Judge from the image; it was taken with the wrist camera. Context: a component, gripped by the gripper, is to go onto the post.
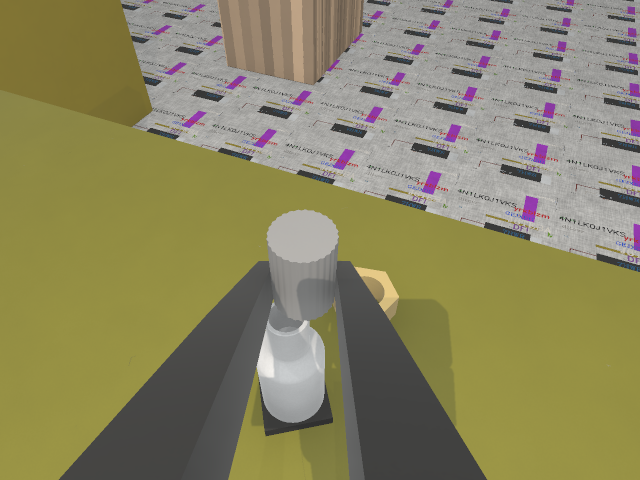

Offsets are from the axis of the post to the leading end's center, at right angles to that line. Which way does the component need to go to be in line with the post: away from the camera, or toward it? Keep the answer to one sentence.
It needs to go away from the camera.

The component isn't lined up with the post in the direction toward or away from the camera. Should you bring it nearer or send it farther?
Farther
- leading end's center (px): (304, 294)
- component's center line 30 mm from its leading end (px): (302, 239)
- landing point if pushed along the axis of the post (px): (305, 318)

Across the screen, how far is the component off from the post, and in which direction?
7.0 mm to the right

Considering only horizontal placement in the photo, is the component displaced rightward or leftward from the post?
It's displaced rightward.

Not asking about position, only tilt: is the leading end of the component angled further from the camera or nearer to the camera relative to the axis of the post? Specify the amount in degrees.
further, 2°

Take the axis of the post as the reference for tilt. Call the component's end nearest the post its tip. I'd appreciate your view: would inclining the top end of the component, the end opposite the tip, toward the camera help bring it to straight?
No
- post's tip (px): (286, 316)
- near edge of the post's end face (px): (287, 335)
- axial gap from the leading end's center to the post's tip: 15.5 mm
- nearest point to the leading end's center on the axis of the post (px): (284, 292)
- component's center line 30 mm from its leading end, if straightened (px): (301, 237)
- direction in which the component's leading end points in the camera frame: [-0.01, 0.66, 0.75]
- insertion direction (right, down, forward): [0.00, 0.68, 0.73]
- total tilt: 2°
